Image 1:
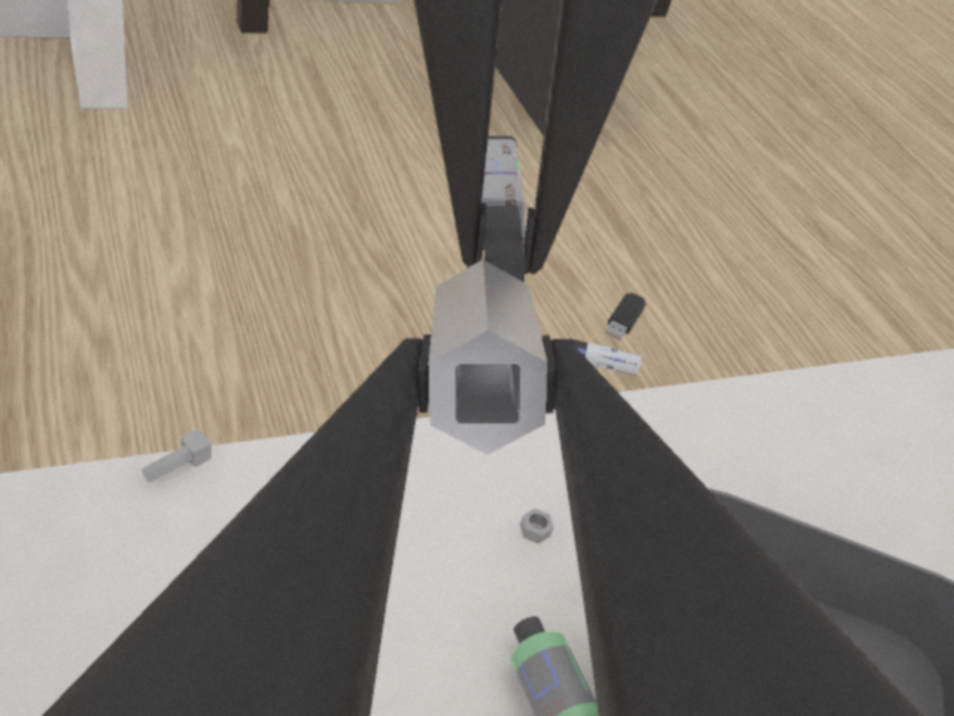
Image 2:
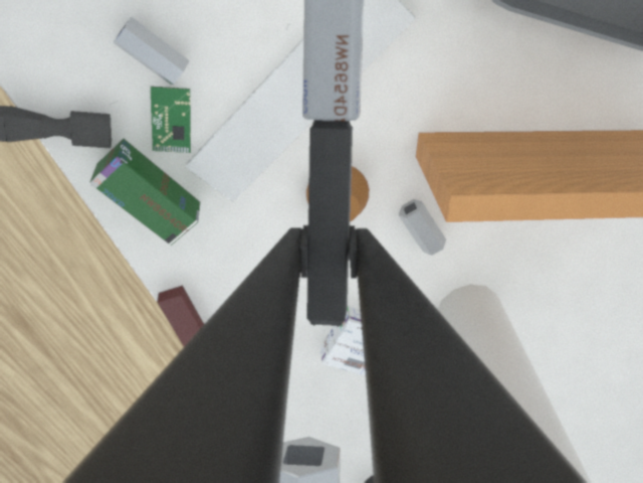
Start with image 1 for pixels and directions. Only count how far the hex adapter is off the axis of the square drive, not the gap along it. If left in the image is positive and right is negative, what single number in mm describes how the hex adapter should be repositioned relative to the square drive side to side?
-5 mm

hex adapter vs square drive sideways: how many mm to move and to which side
5 mm, right

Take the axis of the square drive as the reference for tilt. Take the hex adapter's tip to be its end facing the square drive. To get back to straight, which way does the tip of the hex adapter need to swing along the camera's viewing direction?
Toward the camera

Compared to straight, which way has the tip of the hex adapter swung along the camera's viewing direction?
Away from the camera

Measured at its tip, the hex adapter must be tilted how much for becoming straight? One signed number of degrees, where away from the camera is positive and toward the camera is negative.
-2°

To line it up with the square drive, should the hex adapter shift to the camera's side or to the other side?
the other side
